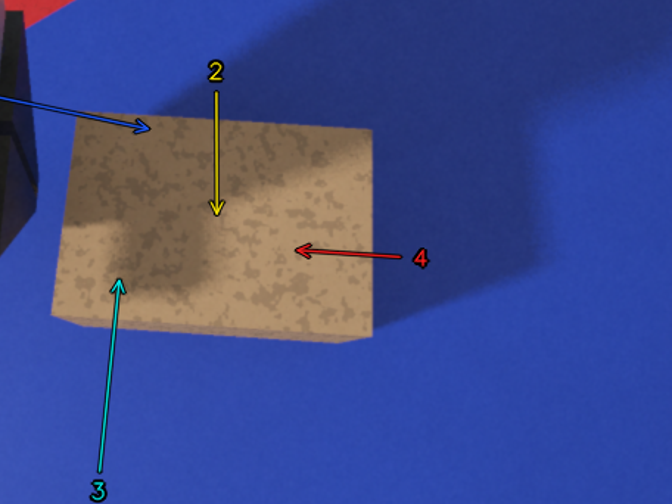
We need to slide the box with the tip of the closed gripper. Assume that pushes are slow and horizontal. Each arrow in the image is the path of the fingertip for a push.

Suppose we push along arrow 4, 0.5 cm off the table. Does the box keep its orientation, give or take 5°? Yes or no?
Yes
